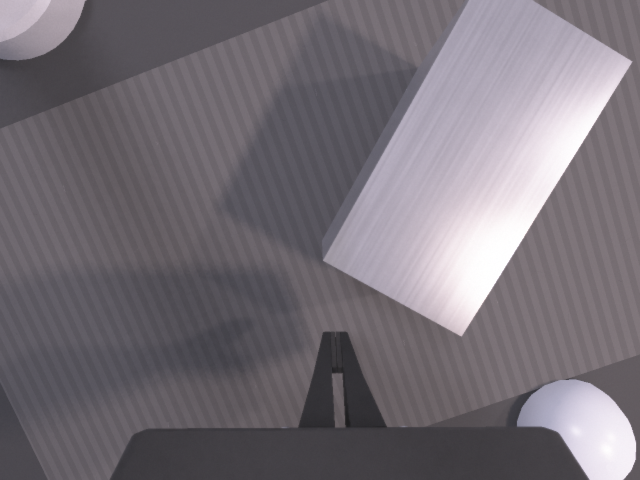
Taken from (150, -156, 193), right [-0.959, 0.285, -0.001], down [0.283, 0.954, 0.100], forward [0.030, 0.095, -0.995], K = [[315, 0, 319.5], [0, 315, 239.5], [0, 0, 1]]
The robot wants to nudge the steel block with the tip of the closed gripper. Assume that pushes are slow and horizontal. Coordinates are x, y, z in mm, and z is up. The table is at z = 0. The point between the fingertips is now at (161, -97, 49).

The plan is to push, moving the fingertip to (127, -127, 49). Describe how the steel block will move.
It slides along with almost no turn.

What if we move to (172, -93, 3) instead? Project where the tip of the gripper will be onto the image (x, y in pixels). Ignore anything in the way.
(316, 315)

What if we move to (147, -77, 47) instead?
(372, 362)

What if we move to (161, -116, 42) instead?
(323, 292)
